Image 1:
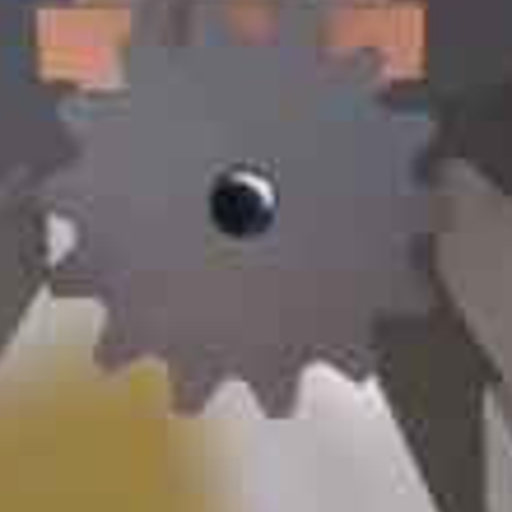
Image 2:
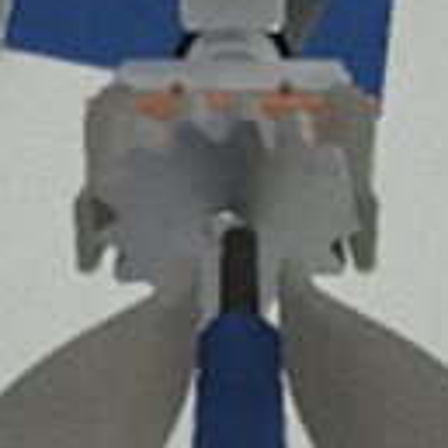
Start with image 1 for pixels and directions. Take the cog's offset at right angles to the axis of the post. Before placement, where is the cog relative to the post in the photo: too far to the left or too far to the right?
It's too far to the right.
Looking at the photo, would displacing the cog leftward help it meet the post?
Yes
